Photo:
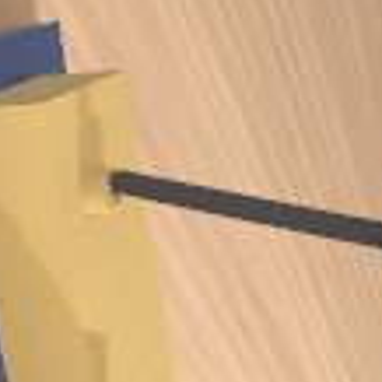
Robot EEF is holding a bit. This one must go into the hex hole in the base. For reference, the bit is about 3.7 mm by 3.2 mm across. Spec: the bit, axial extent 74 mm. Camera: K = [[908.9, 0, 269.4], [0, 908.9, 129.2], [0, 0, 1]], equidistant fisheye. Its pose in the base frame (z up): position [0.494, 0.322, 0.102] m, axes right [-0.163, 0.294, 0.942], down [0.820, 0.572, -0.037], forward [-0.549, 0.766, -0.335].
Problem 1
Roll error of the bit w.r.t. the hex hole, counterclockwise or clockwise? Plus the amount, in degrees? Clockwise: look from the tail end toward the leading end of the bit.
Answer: Unclear from this view: somewhere between 56 deg clockwise and 11 deg counterclockwise. I'd look again from closer, or from another side.
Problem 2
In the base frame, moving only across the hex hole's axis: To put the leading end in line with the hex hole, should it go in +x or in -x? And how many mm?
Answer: 0.2 mm +x
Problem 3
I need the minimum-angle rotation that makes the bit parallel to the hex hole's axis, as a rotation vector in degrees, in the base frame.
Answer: [6, -10, 0]
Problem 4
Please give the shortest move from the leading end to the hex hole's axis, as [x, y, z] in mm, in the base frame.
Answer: [0.2, 2.6, 0.0]
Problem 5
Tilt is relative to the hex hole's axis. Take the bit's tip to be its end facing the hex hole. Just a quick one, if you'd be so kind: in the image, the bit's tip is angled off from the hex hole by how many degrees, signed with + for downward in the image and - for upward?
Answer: -11°
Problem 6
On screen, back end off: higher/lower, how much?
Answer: Lower, 11°
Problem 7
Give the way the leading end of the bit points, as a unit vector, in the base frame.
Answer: [-0.17, -0.10, -0.98]
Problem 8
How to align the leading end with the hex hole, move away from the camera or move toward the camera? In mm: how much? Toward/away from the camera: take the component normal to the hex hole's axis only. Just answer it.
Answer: 2.1 mm away
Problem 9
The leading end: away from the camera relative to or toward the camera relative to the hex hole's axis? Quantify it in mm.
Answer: 2.1 mm toward
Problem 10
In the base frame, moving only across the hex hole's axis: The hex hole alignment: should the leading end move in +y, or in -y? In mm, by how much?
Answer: 2.6 mm +y
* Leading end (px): (114,180)
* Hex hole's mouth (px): (115,190)
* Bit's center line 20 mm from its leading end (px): (233,205)
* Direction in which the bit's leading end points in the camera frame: [-0.92, -0.16, 0.35]
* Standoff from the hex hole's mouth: 1.0 mm
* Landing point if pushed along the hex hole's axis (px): (108,180)
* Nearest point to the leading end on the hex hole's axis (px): (121,190)
